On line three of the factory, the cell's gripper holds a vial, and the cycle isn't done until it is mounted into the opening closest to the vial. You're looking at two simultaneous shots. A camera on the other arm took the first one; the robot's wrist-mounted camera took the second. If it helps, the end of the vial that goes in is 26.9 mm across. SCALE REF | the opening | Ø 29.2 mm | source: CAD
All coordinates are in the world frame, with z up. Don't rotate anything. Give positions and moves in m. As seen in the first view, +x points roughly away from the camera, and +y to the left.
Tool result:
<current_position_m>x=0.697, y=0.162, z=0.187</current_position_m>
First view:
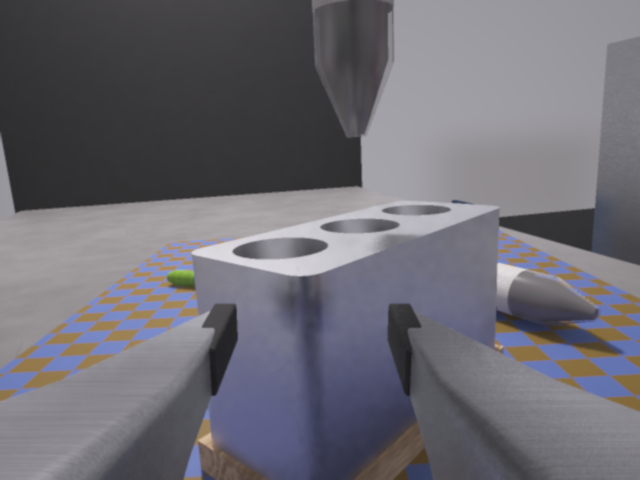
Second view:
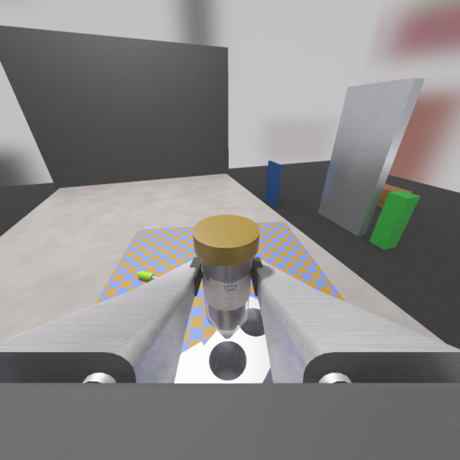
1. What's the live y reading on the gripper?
0.162
